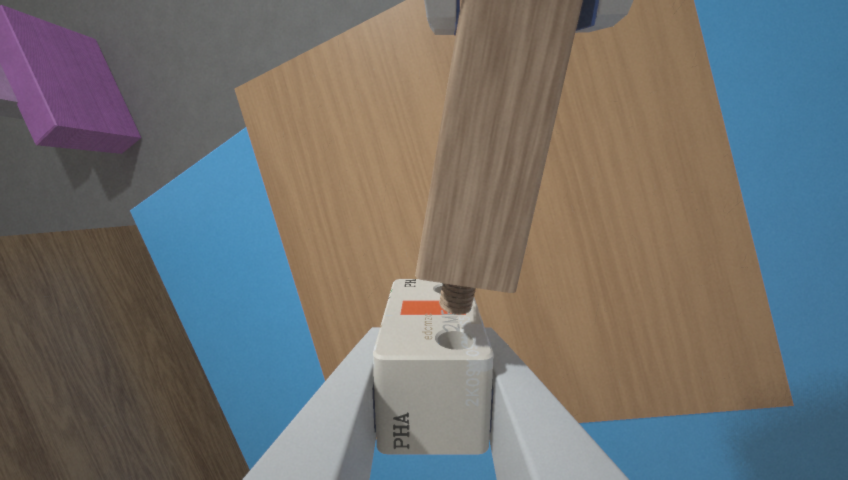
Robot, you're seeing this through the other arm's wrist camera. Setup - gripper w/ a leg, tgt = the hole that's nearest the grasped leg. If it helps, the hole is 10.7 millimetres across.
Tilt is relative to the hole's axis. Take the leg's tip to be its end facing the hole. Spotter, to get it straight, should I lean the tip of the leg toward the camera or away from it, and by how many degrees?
Toward the camera, 7°
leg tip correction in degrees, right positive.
9
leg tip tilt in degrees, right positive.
-9
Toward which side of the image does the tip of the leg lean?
Left
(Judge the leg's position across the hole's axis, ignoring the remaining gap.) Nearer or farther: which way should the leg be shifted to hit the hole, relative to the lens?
Nearer
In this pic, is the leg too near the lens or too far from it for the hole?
Too far
